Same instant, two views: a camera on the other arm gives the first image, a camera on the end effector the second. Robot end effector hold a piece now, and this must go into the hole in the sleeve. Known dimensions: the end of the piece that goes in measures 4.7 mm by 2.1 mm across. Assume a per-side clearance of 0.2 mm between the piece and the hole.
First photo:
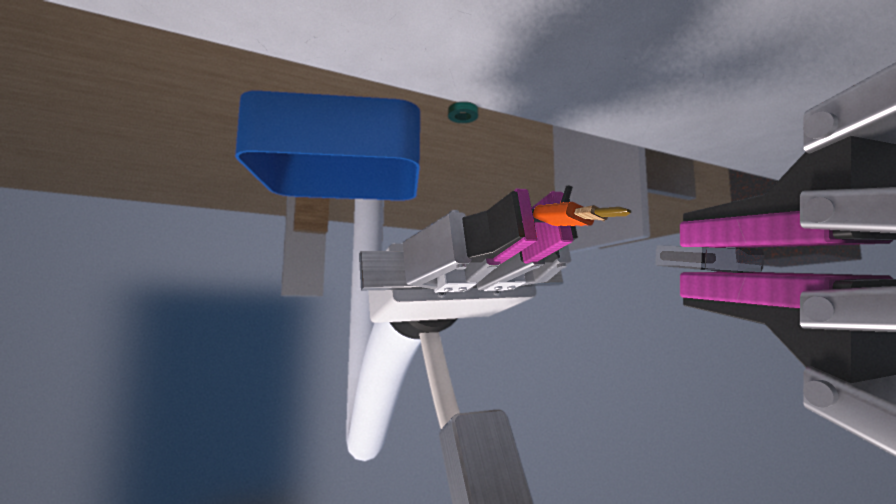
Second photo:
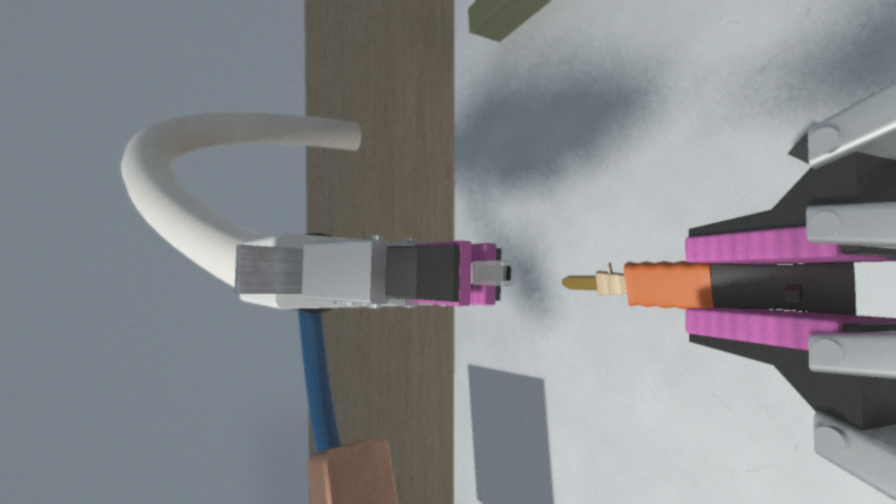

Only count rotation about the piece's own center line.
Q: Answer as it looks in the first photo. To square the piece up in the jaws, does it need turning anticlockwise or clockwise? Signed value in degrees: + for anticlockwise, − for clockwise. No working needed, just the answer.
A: +17
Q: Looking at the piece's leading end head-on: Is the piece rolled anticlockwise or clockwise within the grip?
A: clockwise
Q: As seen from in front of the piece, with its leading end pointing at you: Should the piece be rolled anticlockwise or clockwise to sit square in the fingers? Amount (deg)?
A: anticlockwise, 17 degrees
